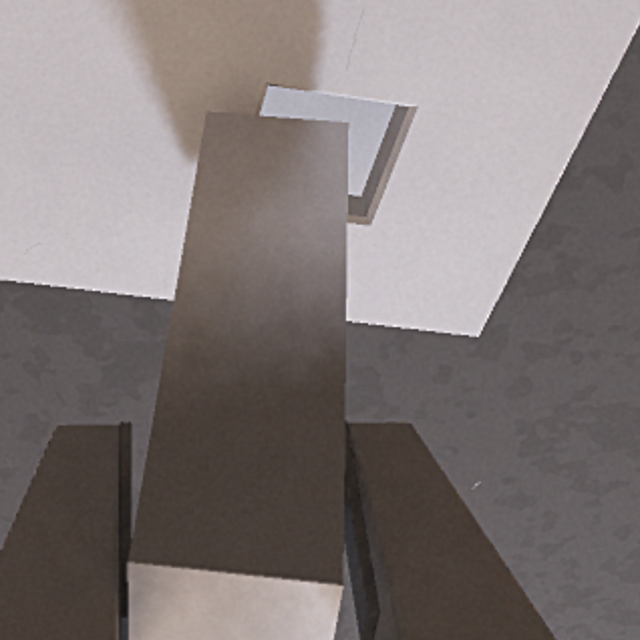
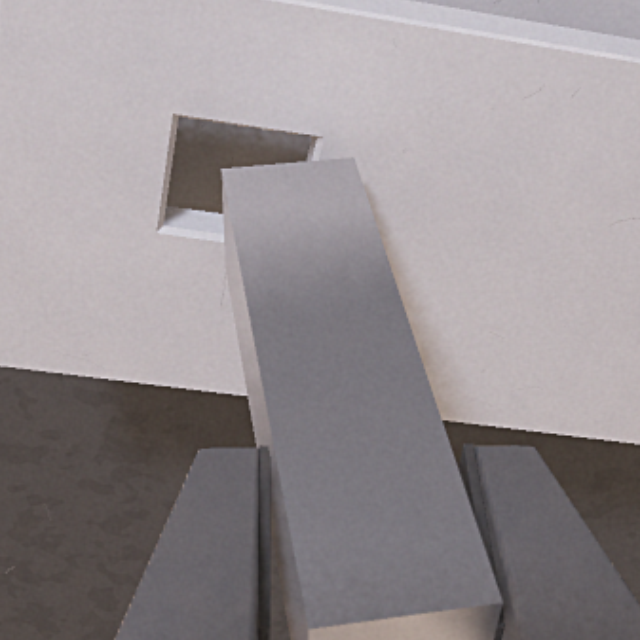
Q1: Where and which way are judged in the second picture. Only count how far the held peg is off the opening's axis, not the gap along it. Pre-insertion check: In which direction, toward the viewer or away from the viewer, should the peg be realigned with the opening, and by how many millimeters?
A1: Toward the viewer, 0.9 mm
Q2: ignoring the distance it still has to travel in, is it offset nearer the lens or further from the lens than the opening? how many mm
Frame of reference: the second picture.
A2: further from the lens, 0.9 mm
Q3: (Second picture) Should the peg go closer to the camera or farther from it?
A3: Closer
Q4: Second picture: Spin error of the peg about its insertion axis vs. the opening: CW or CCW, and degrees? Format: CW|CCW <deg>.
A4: CCW 10
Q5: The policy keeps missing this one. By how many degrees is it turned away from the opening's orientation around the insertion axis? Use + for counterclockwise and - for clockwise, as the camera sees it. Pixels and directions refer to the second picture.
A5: 10°
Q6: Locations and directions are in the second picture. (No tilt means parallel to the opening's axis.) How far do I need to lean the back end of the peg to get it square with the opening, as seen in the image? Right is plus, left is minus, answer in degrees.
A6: -9°
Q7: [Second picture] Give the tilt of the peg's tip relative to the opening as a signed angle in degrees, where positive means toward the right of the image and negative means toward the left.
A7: -9°
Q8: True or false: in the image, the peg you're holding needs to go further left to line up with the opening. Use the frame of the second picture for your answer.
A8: True
